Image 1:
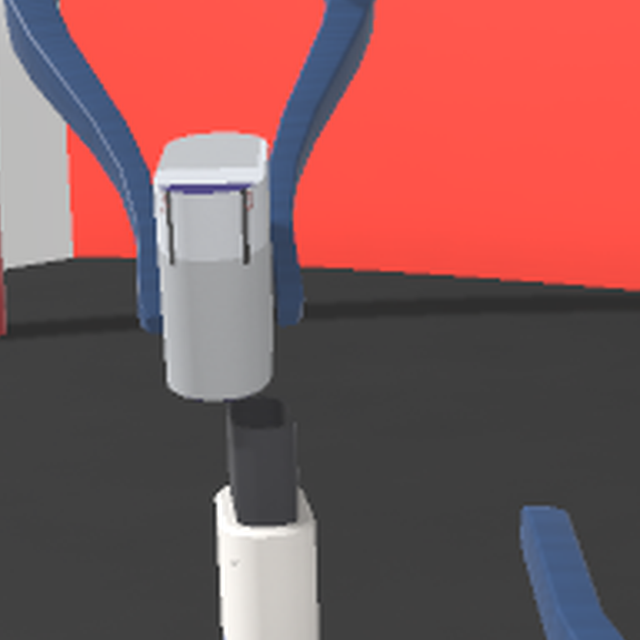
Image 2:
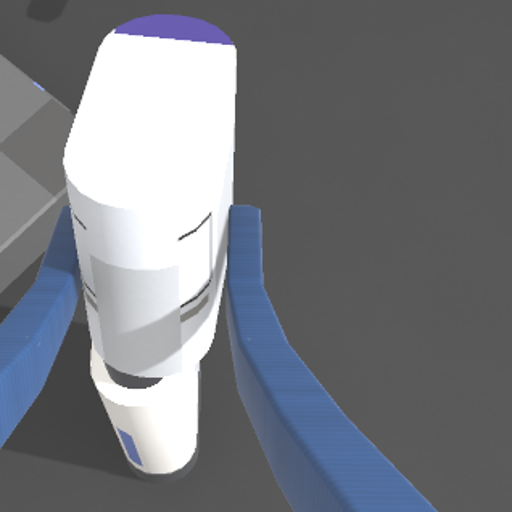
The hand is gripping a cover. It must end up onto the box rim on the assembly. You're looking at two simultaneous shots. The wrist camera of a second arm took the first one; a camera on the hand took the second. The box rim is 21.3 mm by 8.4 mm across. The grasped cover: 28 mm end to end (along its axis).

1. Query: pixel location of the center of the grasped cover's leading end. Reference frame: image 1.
(222, 357)
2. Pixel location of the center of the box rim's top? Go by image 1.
(259, 412)
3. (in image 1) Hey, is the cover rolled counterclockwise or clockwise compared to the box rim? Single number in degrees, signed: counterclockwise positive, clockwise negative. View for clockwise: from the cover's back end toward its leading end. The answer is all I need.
-7
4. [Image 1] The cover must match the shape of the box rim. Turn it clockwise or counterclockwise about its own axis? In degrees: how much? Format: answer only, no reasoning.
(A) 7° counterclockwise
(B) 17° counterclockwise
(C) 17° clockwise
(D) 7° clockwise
A
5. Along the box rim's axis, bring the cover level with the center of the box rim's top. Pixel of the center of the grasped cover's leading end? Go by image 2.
(167, 302)
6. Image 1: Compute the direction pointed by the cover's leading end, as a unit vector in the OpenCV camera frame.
[0.02, 0.84, 0.54]
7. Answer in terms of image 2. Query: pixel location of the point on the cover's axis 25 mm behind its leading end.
(155, 124)
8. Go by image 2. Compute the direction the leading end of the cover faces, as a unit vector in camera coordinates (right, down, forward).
[-0.01, 0.64, 0.77]
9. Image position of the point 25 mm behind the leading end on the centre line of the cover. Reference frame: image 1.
(213, 181)
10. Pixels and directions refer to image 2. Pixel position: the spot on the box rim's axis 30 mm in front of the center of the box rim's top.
(103, 157)
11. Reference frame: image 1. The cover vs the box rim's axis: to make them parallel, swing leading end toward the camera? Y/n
yes
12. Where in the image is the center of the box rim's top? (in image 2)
(131, 275)
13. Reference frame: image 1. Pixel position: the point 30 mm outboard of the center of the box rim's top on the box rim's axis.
(250, 188)
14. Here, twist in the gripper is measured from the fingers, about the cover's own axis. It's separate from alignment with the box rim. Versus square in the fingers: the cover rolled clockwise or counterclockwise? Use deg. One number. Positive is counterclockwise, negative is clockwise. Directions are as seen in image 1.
-7
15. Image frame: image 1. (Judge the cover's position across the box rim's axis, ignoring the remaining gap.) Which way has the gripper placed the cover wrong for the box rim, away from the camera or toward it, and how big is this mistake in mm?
Away from the camera, 3.1 mm.
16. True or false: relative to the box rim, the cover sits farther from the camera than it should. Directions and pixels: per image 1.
True
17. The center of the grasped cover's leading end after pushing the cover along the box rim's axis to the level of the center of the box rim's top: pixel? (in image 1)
(224, 408)
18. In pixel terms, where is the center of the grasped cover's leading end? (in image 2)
(163, 279)
